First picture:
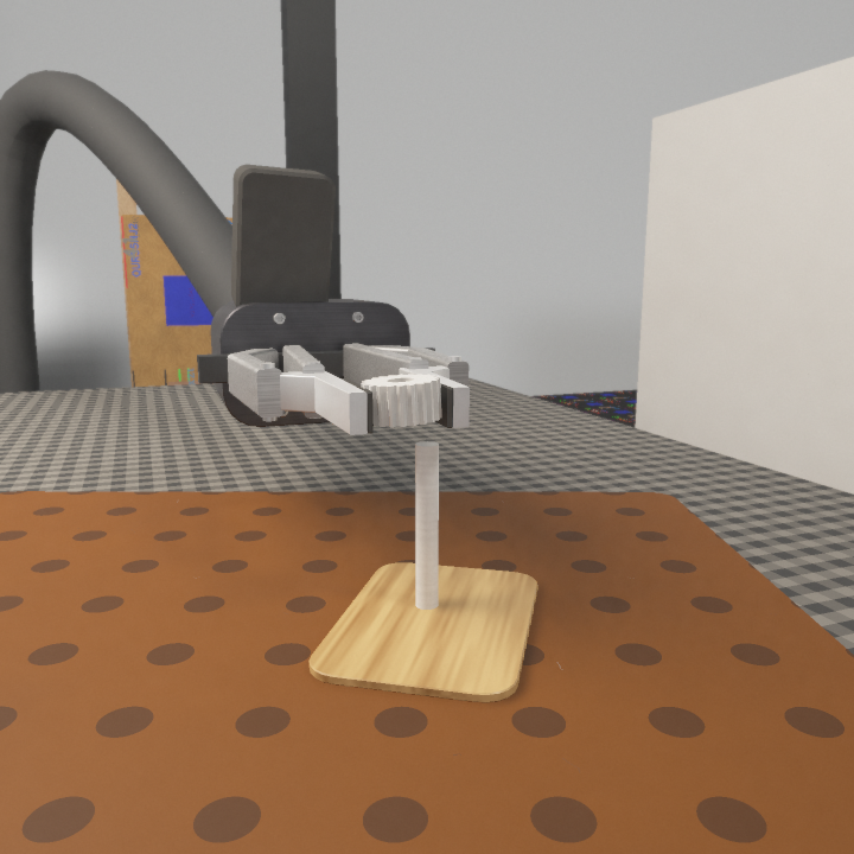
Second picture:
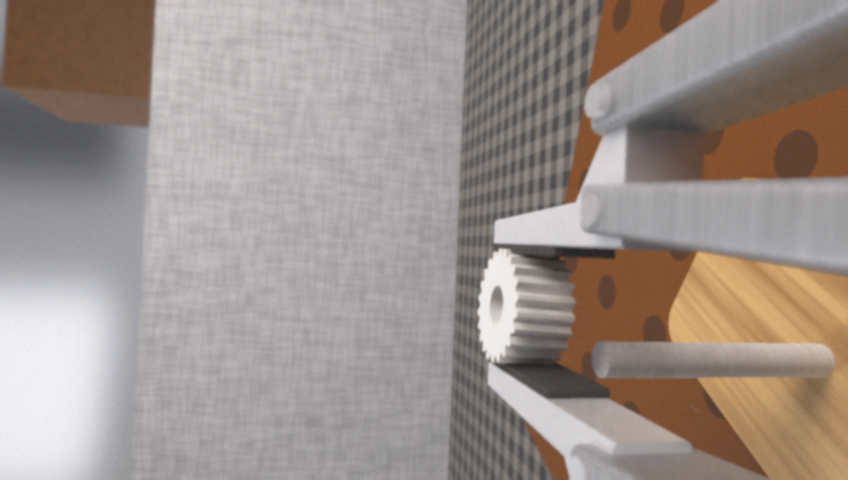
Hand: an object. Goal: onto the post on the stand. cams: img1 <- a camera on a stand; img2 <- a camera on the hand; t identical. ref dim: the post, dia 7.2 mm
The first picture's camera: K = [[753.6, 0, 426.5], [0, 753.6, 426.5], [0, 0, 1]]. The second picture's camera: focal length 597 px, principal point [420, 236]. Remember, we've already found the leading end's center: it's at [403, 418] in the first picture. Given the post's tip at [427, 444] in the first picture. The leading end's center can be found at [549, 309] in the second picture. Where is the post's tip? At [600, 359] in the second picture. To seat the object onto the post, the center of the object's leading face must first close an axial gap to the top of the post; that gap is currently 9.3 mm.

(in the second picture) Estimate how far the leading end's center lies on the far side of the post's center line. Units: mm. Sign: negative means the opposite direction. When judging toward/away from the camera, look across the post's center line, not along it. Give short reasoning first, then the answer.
The second picture: leading end at [549, 309], post at [600, 359]
The first picture: leading end at [403, 418], post at [427, 444]
Let g be the gap along the axis, d the offset away from the second picture's camera, and s the offset downward in the second picture
s ≈ -9.9 mm
In the second picture it looks 9.6 mm out along the axis: 0.88 g + 0.48 d + 0.02 s = 9.6
In the first picture it looks 7.4 mm out along the axis: 0.98 g - 0.19 d + 0.1 s = 7.4
Solving: g = 9.2 mm, d = 3.5 mm
=> +3.5
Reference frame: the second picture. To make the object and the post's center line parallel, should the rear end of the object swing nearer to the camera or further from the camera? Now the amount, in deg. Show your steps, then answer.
If it were straight, the object would be seen about 66° from end-on
It's seen about 65° from end-on
Its rear end leans 66 - 65 = 1° nearer to the camera, so its leading end points further from the camera
=> 1 degree further
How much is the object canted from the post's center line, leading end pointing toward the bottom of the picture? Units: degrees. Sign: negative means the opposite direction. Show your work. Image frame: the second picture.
Leading end at [549, 309]
10 mm back along its center line: [503, 305]
If it were straight, that would be at [503, 308]
The difference has a component of 3.1 px toward the top of the picture
At about 4.95 px/mm, that's 3.1 / 4.95 = 0.6 mm
Its rear end leans asin(0.6 / 10) = 3° that way, so its leading end points toward the bottom of the picture
=> +3
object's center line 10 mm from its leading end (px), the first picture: [400, 385]
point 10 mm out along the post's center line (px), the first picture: [427, 411]
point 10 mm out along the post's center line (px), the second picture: [554, 359]
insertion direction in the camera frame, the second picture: [0.98, 0.05, 0.21]
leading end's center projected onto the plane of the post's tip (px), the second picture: [590, 310]
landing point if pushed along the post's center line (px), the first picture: [403, 449]
